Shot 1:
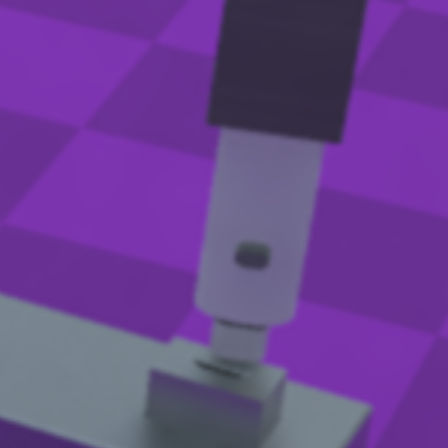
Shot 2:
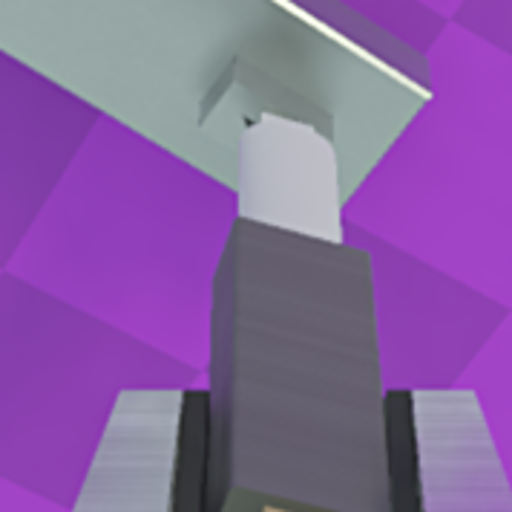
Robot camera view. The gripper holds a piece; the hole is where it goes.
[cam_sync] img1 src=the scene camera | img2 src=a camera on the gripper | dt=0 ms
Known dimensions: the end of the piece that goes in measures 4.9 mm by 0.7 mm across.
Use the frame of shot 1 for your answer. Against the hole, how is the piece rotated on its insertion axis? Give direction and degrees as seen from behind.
Anticlockwise 16°
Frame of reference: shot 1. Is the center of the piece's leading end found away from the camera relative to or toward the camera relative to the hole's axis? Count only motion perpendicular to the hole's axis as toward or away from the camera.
away
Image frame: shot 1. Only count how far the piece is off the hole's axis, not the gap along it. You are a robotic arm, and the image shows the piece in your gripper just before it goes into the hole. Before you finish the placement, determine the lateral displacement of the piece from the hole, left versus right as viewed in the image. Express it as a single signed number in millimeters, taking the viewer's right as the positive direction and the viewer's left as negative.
+1.4 mm
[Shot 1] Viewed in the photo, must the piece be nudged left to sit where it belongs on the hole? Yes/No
Yes
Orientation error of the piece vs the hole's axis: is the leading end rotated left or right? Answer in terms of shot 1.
left
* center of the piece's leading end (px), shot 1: (235, 357)
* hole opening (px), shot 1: (218, 369)
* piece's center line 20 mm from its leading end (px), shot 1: (268, 162)
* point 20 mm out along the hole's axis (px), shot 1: (244, 171)
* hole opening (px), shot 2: (265, 136)
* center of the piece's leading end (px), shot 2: (286, 122)
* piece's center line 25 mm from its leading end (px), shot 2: (290, 271)
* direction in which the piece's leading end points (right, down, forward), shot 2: [-0.02, -0.56, 0.83]
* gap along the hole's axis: 0.0002 m
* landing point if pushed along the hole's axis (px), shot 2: (286, 121)
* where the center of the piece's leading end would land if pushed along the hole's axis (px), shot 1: (235, 359)
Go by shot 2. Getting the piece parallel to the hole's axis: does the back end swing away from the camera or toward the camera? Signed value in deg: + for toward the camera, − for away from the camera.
1
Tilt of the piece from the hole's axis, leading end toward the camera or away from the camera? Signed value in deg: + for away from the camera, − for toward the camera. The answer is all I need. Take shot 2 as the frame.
-1
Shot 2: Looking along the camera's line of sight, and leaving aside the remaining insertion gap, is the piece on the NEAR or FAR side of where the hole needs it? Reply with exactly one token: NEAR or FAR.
NEAR
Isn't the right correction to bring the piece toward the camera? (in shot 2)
No
